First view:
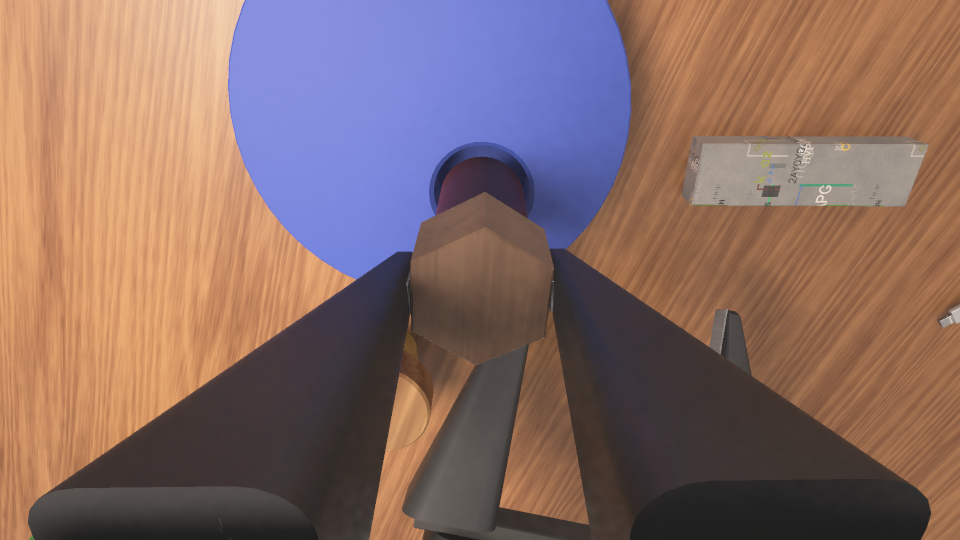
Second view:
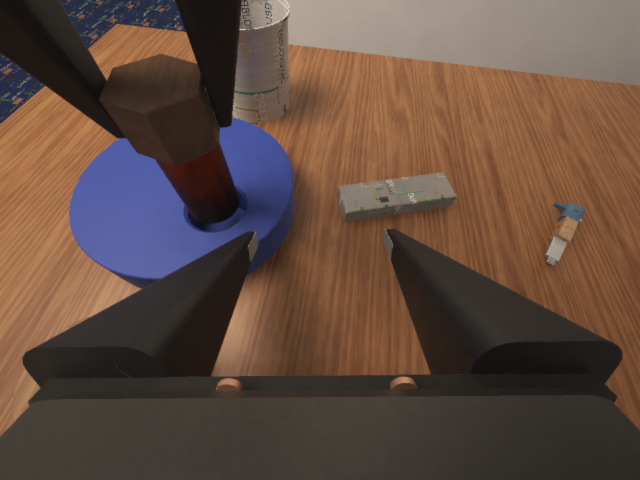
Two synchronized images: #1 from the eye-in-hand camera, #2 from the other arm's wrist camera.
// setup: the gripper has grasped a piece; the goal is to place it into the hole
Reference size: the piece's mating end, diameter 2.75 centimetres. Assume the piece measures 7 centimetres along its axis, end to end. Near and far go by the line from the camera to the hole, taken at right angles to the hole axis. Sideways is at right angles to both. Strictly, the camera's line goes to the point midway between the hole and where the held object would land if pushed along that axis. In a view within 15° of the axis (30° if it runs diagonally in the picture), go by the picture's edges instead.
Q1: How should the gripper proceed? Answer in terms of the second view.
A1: It's lined up and straight, so push it straight in.
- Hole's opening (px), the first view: (481, 194)
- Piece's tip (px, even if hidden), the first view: (481, 195)
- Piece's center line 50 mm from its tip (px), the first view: (480, 262)
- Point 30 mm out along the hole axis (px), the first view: (481, 229)
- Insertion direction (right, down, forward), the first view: [0.01, -0.46, 0.89]
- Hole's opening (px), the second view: (216, 206)
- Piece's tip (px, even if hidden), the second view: (215, 205)
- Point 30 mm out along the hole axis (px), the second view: (197, 167)
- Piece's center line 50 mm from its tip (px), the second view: (178, 130)
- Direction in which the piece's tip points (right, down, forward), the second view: [-0.04, 0.50, 0.87]
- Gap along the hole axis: 1.0 mm
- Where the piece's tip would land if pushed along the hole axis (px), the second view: (216, 206)
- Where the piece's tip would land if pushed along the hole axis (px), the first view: (481, 194)
